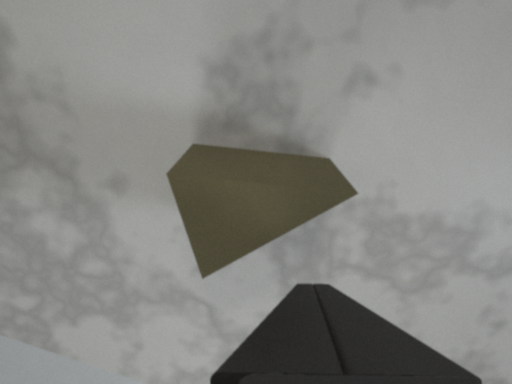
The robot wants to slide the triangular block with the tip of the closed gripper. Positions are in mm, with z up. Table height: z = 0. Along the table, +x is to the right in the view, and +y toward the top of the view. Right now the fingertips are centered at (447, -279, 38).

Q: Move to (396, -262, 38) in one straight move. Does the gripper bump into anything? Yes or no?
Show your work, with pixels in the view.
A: Path of the gripper's tip: (312, 287) to (172, 246)
Height above the table: 38 mm to 38 mm
After 27 mm, a finger hits the triangular block at (218, 269).
Answer: Yes

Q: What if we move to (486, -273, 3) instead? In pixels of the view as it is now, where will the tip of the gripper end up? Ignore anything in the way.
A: (384, 229)
